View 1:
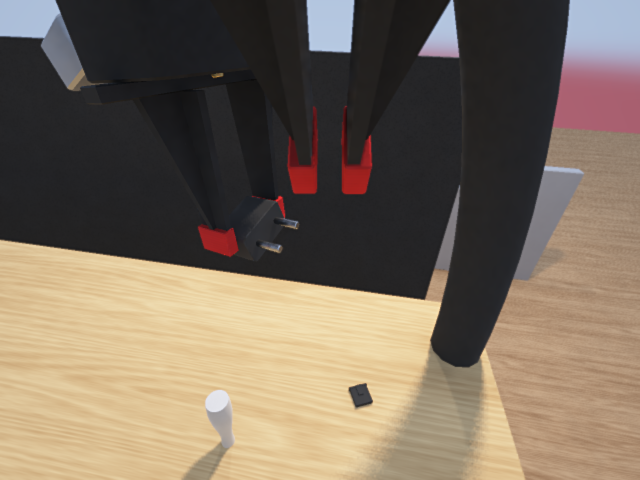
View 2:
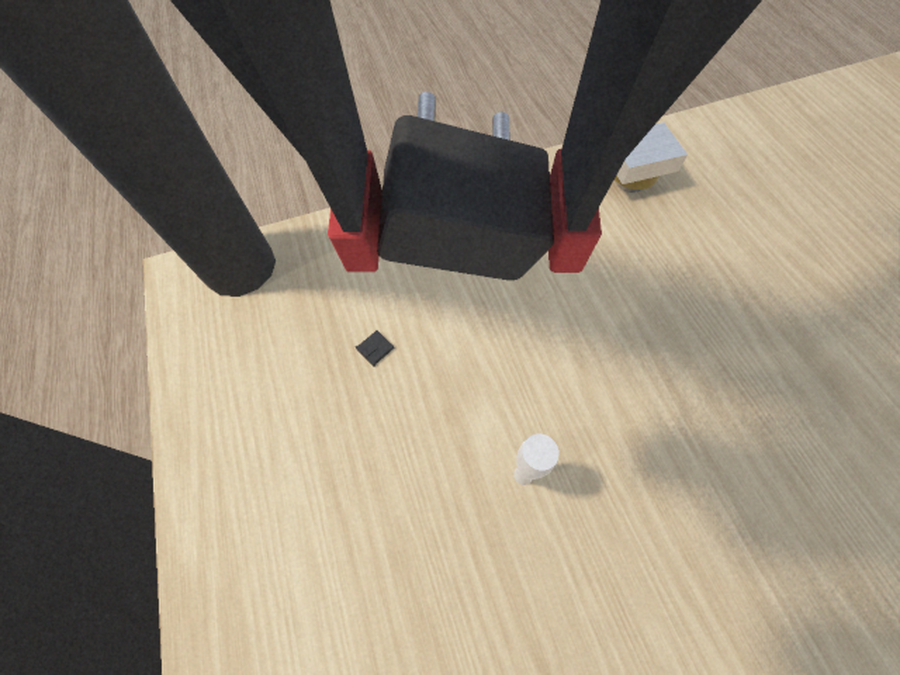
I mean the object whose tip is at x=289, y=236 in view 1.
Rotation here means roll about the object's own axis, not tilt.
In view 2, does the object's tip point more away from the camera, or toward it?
away

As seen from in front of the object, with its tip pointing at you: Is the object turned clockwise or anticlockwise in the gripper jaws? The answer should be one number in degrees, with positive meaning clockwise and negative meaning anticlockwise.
-18
